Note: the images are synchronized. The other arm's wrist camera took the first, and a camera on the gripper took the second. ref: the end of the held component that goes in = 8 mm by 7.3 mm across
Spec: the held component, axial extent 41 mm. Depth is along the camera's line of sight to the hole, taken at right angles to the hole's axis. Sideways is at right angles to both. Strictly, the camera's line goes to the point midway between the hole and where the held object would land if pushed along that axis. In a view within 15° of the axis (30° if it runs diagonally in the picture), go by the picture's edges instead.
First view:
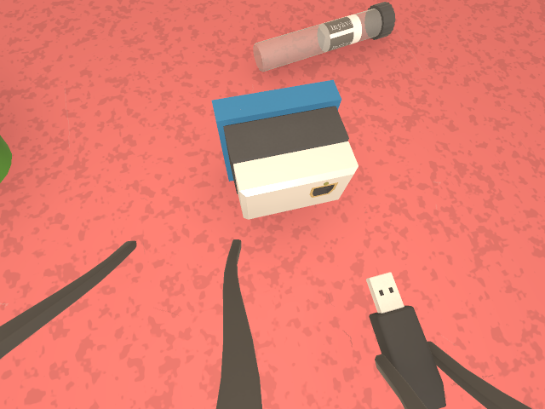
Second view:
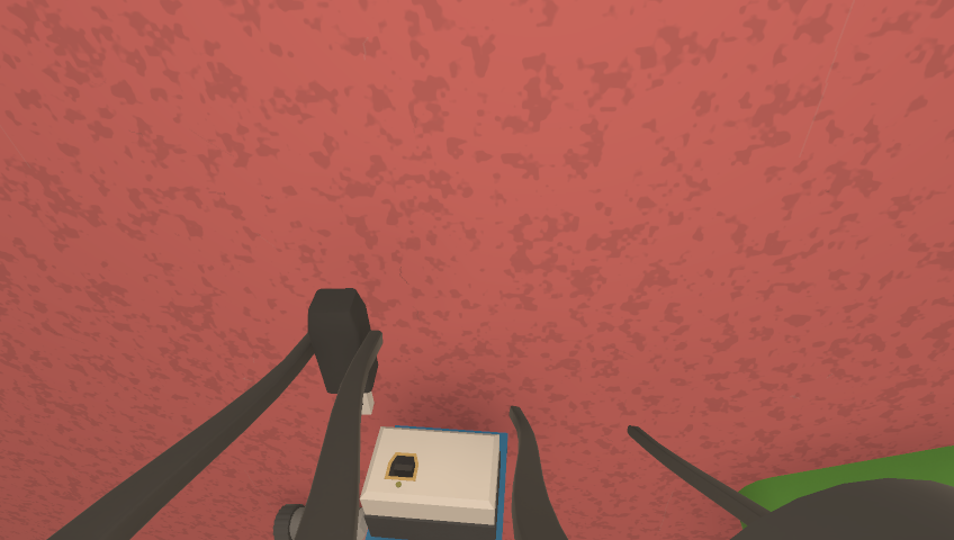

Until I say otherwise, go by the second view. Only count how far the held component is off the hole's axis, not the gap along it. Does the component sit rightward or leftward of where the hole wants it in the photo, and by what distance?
Leftward, 8.1 mm
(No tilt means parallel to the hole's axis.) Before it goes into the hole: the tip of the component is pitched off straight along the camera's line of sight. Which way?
Toward the lens
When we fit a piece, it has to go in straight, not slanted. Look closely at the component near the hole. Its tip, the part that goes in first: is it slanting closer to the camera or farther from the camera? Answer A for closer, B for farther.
A
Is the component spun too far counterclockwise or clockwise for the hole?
Counterclockwise
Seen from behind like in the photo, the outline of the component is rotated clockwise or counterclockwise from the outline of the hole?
counterclockwise
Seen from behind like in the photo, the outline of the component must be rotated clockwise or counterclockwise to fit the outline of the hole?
clockwise
